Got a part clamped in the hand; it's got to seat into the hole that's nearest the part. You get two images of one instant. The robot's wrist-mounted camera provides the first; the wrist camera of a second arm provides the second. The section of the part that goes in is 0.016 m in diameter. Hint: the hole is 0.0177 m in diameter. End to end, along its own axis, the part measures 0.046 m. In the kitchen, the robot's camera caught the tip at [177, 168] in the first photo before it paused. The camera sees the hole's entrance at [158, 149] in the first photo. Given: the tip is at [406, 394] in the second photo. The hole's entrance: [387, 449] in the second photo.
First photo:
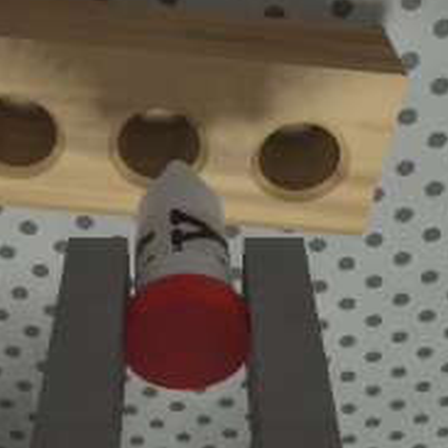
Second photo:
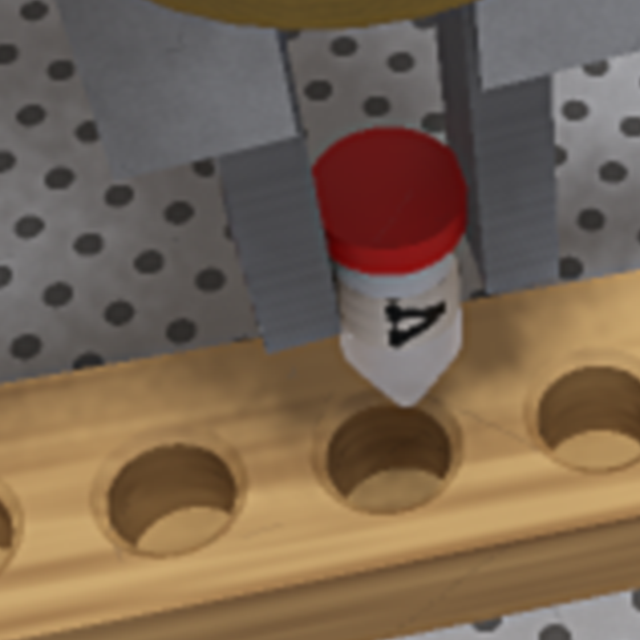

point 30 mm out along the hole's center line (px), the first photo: [153, 243]
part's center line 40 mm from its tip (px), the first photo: [185, 317]
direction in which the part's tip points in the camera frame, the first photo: [-0.04, -0.52, 0.85]
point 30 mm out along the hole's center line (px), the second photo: [365, 330]
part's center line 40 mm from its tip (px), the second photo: [390, 216]
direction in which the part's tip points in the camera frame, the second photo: [-0.09, 0.56, 0.83]
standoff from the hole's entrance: 10 mm
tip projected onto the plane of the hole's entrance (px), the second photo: [412, 430]
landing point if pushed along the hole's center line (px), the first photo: [178, 142]
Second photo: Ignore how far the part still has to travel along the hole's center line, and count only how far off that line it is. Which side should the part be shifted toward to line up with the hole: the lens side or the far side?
the lens side
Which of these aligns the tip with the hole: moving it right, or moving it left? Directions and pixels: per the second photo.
left
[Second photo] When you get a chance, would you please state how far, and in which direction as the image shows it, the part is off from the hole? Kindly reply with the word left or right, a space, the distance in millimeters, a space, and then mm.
right 4 mm
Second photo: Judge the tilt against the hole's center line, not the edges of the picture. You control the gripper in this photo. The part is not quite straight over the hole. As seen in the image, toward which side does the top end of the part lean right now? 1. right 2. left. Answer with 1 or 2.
1
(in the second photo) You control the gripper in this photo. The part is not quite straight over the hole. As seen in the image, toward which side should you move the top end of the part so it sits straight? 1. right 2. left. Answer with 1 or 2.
2
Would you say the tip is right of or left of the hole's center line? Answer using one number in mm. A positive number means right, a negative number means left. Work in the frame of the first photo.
4
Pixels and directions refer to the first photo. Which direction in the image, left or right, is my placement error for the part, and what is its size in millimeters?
Right, 4 mm
